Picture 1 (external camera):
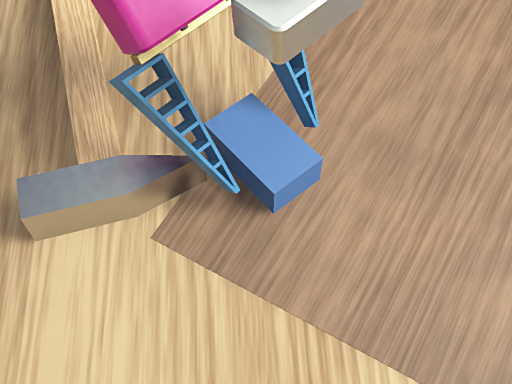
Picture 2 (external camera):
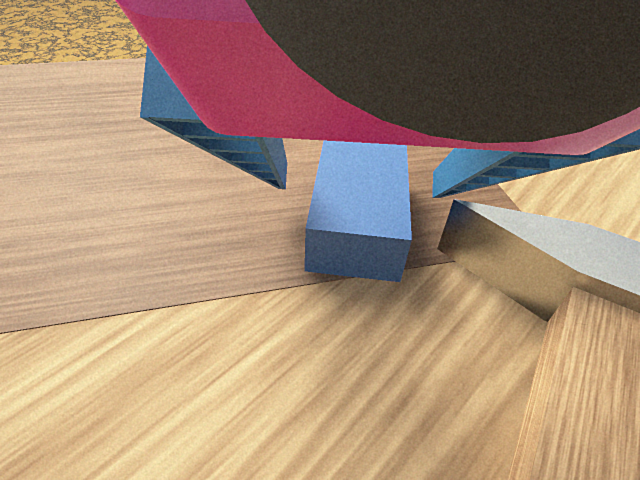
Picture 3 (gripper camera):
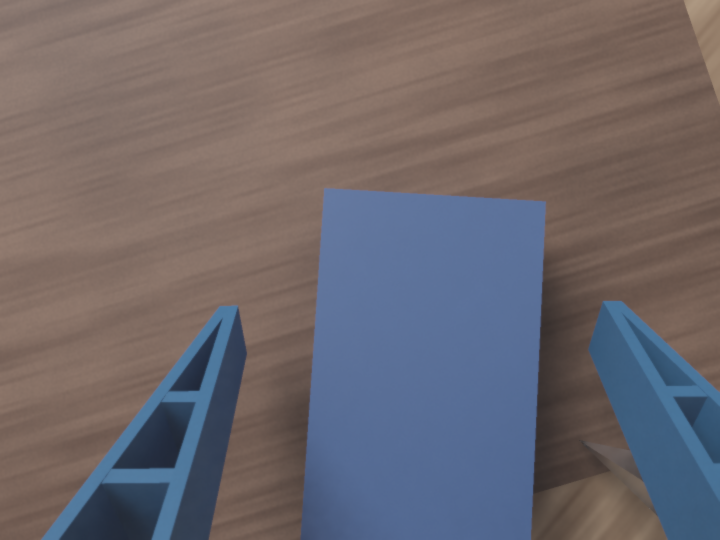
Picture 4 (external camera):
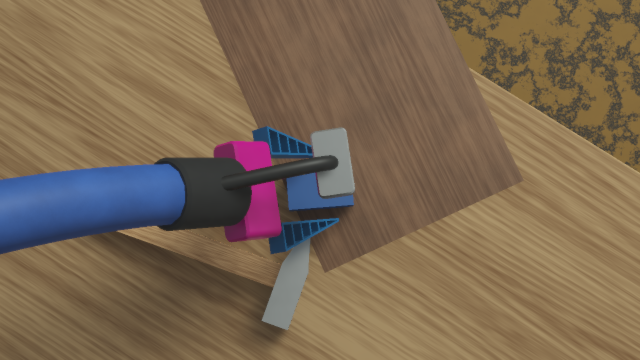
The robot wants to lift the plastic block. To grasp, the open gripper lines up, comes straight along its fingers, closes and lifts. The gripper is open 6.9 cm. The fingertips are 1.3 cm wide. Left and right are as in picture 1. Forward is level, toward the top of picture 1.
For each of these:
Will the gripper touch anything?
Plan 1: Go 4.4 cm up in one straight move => No
